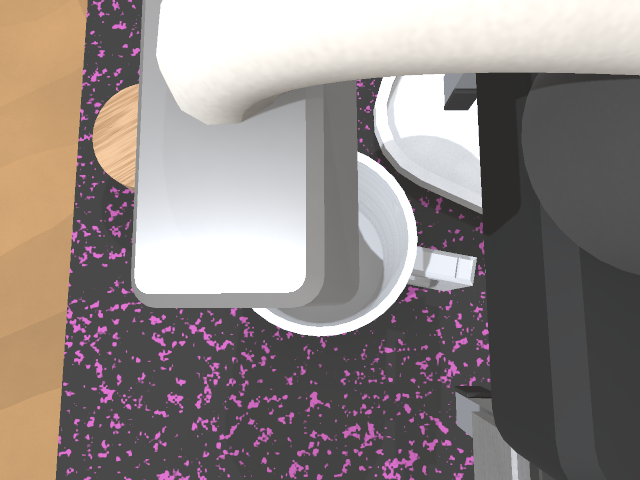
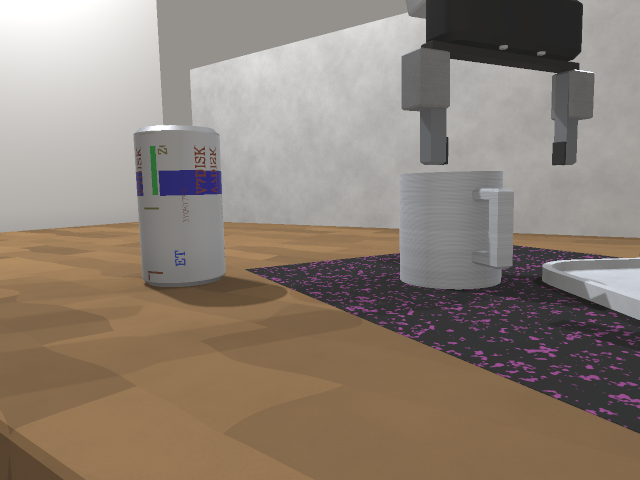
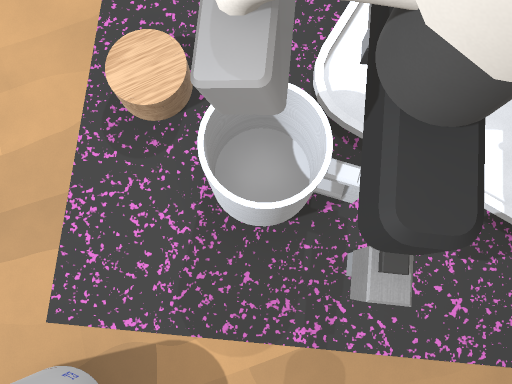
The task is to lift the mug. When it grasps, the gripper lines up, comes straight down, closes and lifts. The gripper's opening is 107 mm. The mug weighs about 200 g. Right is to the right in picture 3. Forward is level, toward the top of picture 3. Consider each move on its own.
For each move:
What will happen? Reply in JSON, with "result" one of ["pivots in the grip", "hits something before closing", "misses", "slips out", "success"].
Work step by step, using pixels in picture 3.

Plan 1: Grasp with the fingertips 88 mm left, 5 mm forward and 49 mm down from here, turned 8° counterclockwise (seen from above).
Open fingertips: (210, 91) and (213, 249)
Their height above the table: 37 mm
Way in: clear.
The fingers overlap it by 46 mm from their tips.
They meet a corner or a slope.
That's too steep for friction to hold.
Answer: {"result": "slips out"}

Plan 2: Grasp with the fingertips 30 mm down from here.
Open fingertips: (345, 254) and (356, 86)
Their height above the table: 56 mm
Way in: clear.
The fingers overlap it by 15 mm from their tips.
Width at the pads: 12 mm
Once gripped, the pads press on it head-on.
Weight: about 200 g
Center of mass: (272, 165), 50 mm horizontally from the middle of where it's gripped
The pads can hold that.
Answer: {"result": "success"}

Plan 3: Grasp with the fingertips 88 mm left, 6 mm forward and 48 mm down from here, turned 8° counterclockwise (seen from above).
Open fingertips: (209, 89) and (212, 247)
Their height above the table: 38 mm
Way in: clear.
The fingers overlap it by 45 mm from their tips.
They meet a corner or a slope.
That's too steep for friction to hold.
Answer: {"result": "slips out"}

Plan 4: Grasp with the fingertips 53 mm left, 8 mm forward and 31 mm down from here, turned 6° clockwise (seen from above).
Open fingertips: (248, 240) and (282, 77)
Their height above the table: 55 mm
Way in: clear.
The fingers overlap it by 28 mm from their tips.
Width at the pads: 75 mm
Once gripped, the pads press on it head-on.
Weight: about 200 g
Center of mass: (272, 165), 6 mm horizontally from the middle of where it's gripped
The pads can hold that.
Answer: {"result": "success"}

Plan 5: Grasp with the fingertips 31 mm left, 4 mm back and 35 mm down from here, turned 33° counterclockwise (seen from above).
Open fingertips: (261, 103) and (341, 251)
Their height above the table: 51 mm
Way in: a finger hits the mug at (263, 79).
Answer: {"result": "hits something before closing"}
